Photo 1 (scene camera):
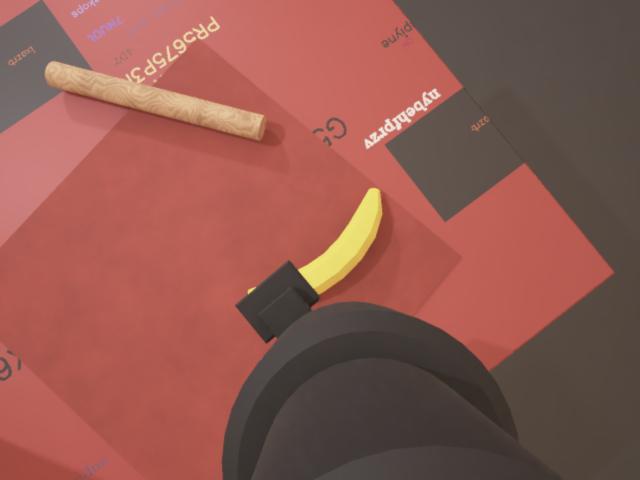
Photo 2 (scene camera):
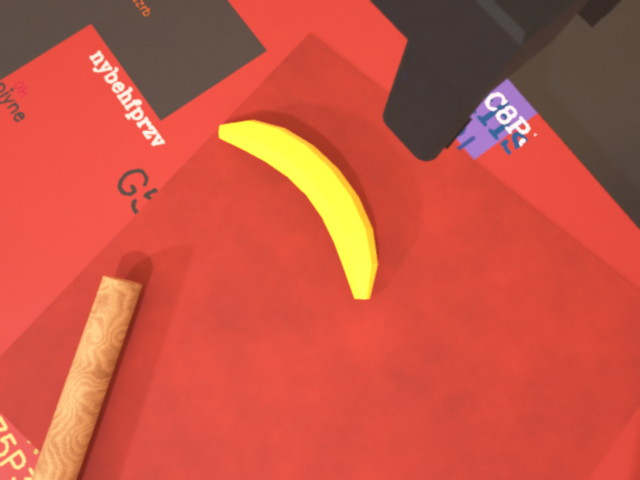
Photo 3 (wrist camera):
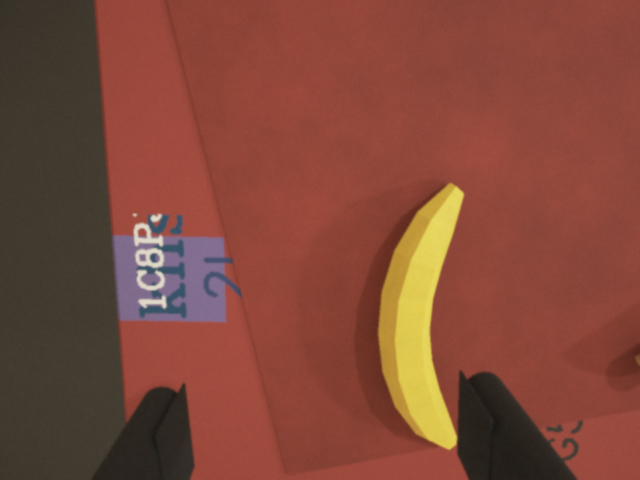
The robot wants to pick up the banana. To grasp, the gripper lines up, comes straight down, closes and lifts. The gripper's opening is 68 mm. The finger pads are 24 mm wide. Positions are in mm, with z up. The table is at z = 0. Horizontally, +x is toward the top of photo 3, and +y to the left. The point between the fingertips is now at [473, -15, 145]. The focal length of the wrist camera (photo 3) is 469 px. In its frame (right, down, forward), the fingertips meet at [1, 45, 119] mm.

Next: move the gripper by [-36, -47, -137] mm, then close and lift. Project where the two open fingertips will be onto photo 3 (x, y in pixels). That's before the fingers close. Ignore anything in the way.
[340, 332] and [462, 326]

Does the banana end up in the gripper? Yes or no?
Yes

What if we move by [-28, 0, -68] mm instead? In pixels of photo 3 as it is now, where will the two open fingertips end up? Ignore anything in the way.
[236, 386] and [402, 378]

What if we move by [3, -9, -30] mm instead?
[241, 358] and [457, 348]

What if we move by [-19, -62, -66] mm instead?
[389, 367] and [558, 359]

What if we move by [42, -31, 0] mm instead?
[312, 265] and [599, 252]

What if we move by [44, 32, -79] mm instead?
[151, 206] and [323, 198]

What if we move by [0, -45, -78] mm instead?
[346, 311] and [508, 304]

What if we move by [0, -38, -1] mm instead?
[339, 422] and [603, 409]
